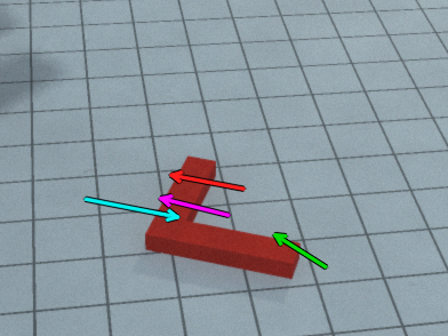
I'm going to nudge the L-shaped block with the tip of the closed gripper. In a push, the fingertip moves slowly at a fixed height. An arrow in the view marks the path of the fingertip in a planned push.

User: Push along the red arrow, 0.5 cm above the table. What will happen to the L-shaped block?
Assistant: It slides, and turns counterclockwise by about 30° (seen from above).

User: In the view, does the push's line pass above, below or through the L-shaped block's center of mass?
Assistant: Above it

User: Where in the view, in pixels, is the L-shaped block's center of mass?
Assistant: (207, 224)

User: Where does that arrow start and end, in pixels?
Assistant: From (243, 188) to (171, 175)
